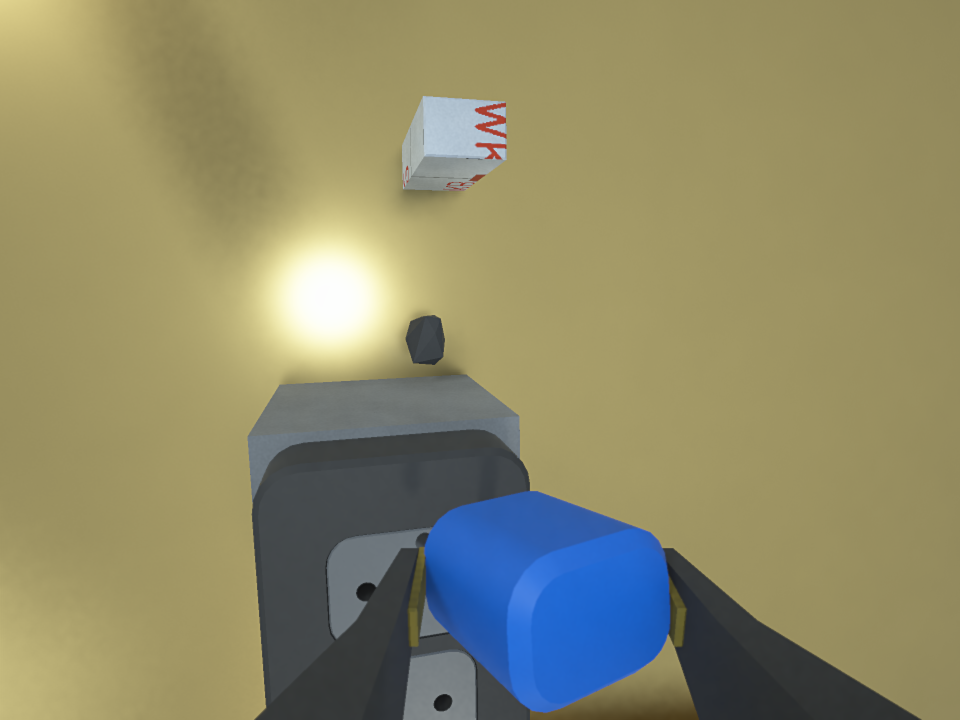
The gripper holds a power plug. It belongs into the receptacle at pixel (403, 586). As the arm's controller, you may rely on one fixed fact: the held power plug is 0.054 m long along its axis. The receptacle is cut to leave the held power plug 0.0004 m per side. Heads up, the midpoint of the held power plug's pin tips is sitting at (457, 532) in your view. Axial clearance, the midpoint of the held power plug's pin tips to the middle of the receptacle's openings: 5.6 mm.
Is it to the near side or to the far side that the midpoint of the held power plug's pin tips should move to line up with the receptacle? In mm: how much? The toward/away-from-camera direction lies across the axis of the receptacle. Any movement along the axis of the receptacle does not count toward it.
12 mm to the far side
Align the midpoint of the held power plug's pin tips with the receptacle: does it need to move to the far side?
Yes
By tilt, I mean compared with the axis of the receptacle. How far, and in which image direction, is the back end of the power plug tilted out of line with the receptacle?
17° to the right
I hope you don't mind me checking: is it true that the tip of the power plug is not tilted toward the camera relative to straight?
Yes
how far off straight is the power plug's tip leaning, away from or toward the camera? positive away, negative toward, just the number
+3°
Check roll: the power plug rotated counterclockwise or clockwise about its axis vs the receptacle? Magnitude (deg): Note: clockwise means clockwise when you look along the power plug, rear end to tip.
0°
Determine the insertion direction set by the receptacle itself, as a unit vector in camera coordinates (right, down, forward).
[-0.24, -0.13, 0.96]
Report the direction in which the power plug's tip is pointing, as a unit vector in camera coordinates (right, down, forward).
[-0.50, 0.00, 0.87]
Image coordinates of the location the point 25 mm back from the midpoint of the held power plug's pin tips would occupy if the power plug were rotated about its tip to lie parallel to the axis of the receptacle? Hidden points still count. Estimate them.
(481, 585)
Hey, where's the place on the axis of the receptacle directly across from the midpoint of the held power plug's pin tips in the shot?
(406, 598)
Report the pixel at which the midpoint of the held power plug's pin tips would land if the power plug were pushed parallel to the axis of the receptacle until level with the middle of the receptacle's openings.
(453, 522)
